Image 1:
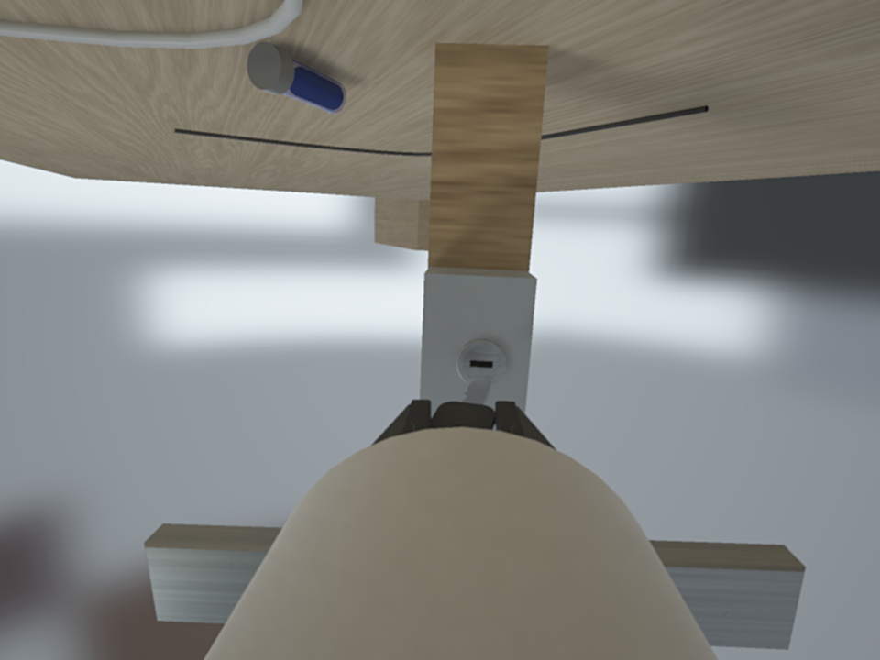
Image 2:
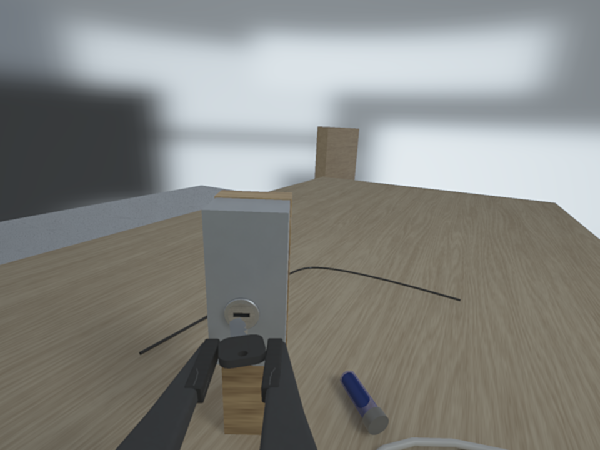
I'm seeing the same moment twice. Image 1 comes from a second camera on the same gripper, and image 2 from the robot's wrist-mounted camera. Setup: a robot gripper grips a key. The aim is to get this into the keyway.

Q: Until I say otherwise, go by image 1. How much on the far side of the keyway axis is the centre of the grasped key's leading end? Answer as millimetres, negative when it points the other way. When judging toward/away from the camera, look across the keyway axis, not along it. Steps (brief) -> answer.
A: Image 1: tip at (482, 379), keyway at (481, 364)
Image 2: tip at (238, 320), keyway at (241, 315)
Let g be the gap along the axis, d the offset away from image 1's camera, and s the offset to the right in image 1
s ≈ -0.4 mm
In image 1 it looks 5.6 mm out along the axis: 0.3 g + 0.96 d = 5.6
In image 2 it looks 2.8 mm out along the axis: 0.56 g - 0.75 d + 0.35 s = 2.8
Solving: g = 9.2 mm, d = 3.0 mm
Answer: 3.0
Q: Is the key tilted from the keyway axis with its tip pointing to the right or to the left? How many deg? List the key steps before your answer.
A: Tip at (482, 379)
30 mm back along its center line: (461, 424)
If it were straight, that would be at (485, 412)
The difference has a component of 25.2 px to the left
At about 3.3 px/mm, that's 25.2 / 3.3 = 7.6 mm
Its tail end leans asin(7.6 / 30) = 15° that way, so its tip points to the right
Answer: Right, 15 degrees
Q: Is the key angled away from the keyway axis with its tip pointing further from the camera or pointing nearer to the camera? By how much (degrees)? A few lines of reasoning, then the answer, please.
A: Tip at (482, 379)
30 mm back along its center line: (461, 424)
If it were straight, that would be at (485, 412)
The difference has a component of 11.3 px further from the camera
At about 3.07 px/mm, that's 11.3 / 3.07 = 3.7 mm
Its tail end leans asin(3.7 / 30) = 7° that way, so its tip points nearer to the camera
Answer: Nearer, 7 degrees
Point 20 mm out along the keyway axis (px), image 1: (483, 381)
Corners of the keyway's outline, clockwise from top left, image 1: (470, 360), (493, 361), (492, 368), (469, 366)
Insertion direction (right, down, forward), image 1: [0.06, -0.23, 0.97]
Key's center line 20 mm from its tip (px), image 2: (240, 339)
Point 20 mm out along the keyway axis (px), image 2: (234, 339)
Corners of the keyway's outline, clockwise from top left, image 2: (233, 312), (249, 313), (250, 317), (233, 317)
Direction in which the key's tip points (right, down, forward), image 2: [-0.24, -0.14, 0.96]
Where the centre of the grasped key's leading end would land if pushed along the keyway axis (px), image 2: (241, 310)
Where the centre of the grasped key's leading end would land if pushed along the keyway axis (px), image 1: (481, 371)
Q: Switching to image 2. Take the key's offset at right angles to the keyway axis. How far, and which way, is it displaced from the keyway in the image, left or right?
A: 0.9 mm left
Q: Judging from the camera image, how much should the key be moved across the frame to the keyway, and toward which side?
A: 0.9 mm toward the right
